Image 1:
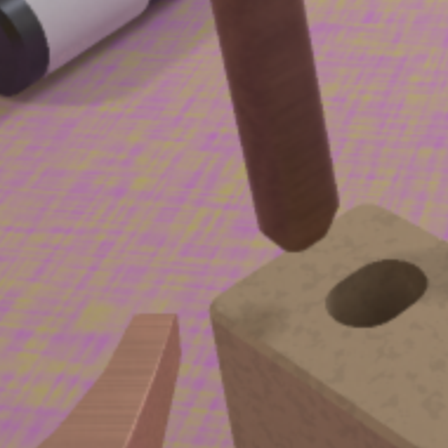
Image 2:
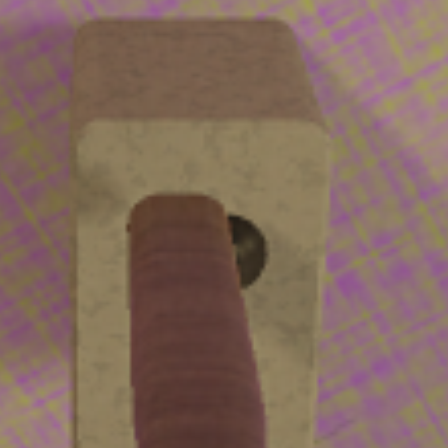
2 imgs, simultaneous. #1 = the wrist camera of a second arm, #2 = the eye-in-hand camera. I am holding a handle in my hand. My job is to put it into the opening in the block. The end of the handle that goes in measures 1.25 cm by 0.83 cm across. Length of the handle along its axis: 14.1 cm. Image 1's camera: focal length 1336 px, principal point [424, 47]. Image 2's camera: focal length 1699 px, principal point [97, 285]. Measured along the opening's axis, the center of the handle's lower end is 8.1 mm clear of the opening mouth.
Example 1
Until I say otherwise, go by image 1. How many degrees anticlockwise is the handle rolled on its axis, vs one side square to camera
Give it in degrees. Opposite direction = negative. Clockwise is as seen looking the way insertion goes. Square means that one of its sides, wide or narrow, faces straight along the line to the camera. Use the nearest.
35
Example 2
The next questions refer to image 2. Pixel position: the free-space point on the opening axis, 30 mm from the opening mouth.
[223, 363]
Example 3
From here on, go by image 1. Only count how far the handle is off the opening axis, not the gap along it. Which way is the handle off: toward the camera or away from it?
Away from the camera, 4 mm.
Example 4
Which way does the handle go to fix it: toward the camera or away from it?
Toward the camera, 4 mm.
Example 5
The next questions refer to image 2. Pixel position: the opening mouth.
[207, 254]
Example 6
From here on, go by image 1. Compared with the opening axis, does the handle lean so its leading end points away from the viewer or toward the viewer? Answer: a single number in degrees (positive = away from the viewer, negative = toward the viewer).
-3
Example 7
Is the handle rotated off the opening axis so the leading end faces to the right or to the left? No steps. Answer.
Right
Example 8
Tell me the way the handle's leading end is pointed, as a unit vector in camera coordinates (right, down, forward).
[0.12, 0.88, 0.45]
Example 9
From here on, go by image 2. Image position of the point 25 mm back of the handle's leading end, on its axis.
[184, 289]
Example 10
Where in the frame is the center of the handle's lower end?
[176, 214]
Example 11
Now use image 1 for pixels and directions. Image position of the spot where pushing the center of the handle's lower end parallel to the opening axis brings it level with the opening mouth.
[309, 282]
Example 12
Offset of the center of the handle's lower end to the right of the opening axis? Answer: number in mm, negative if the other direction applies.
-9
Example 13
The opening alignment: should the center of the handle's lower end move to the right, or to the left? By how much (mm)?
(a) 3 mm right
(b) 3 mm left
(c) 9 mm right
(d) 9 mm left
c
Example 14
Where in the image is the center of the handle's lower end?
[303, 237]
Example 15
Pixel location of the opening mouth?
[376, 292]
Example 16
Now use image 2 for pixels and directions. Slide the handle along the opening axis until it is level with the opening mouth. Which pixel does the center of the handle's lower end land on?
[174, 189]
